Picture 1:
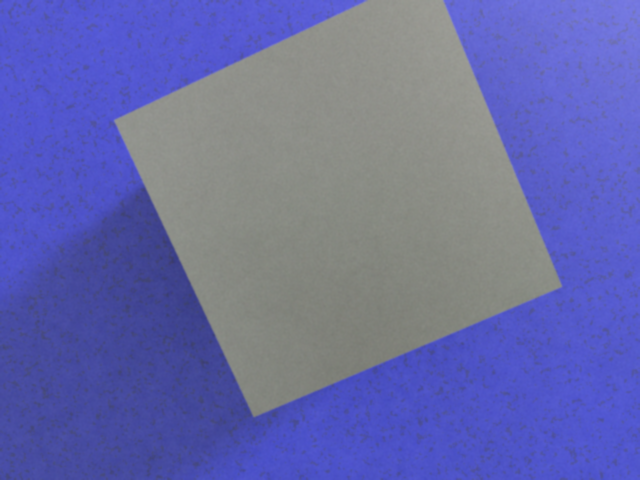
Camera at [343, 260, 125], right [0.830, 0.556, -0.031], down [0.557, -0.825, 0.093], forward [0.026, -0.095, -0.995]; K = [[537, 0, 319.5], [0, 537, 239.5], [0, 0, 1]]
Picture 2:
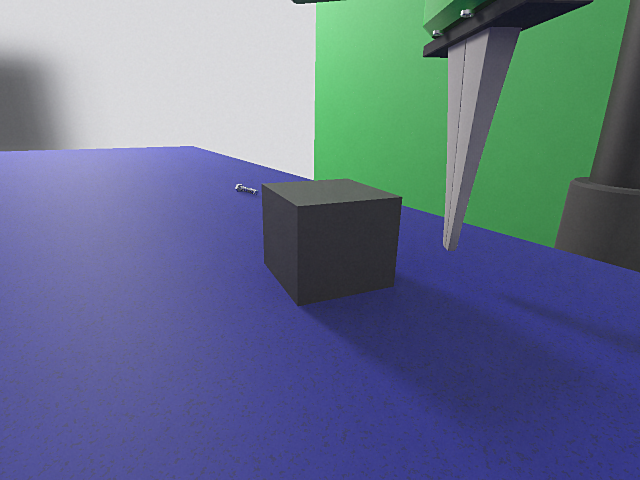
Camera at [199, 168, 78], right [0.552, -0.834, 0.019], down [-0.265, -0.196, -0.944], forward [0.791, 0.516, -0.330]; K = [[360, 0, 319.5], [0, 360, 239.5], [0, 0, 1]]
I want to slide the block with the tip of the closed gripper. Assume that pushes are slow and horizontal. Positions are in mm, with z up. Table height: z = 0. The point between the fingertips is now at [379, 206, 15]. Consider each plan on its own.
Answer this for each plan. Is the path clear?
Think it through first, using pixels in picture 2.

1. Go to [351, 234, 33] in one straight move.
Path of the gripper's tip: [449, 248] to [378, 218]
Height above the table: 15 mm to 33 mm
After 31 mm, a finger hits the block at [400, 196].
Answer: No

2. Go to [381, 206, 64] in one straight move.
Path of the gripper's tip: [449, 248] to [464, 150]
Height above the table: 15 mm to 64 mm
Nothing is in the way.
Answer: Yes

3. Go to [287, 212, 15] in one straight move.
Path of the gripper's tip: [449, 248] to [352, 328]
Height above the table: 15 mm to 15 mm
Nothing is in the way.
Answer: Yes

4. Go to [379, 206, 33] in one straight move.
Path of the gripper's tip: [449, 248] to [454, 214]
Height above the table: 15 mm to 33 mm
Nothing is in the way.
Answer: Yes
